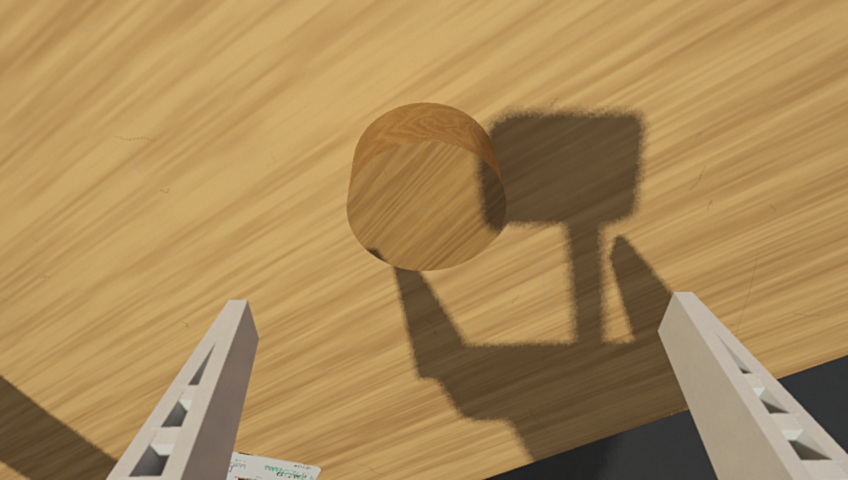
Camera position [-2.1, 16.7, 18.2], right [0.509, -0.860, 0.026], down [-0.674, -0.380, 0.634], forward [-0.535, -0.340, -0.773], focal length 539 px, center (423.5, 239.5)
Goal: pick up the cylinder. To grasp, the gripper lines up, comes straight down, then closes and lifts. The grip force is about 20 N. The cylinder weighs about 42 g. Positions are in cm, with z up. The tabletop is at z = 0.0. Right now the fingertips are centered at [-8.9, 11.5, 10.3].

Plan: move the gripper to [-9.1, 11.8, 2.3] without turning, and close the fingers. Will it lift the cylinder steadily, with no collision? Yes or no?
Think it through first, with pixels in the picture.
Open fingertips: [298, 136] and [566, 133]
Their height above the table: 2.3 cm
Way in: clear.
The fingers overlap it by 0.5 cm from their tips.
They only catch its edge, so the first finger pushes it aside.
Answer: No
